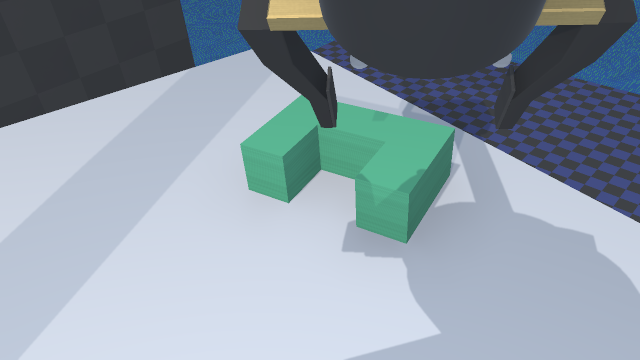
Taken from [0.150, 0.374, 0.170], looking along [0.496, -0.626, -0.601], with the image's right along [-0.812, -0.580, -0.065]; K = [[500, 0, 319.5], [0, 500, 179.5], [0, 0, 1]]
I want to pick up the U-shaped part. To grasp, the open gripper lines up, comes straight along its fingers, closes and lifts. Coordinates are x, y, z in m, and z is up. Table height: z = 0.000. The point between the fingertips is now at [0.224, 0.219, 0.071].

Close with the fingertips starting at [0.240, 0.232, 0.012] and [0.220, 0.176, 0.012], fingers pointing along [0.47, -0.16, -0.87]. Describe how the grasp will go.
It slips out as the fingers close.
